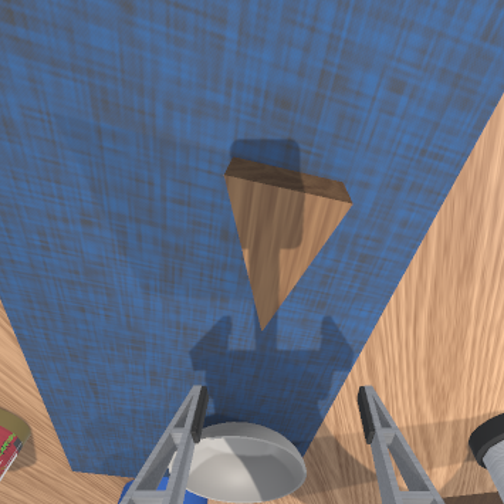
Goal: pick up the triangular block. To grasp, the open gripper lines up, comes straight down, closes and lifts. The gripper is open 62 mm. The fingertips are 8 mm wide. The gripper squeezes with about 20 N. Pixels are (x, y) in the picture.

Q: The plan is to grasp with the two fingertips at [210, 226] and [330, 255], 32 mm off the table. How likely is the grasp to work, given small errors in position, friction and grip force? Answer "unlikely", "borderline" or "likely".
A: likely
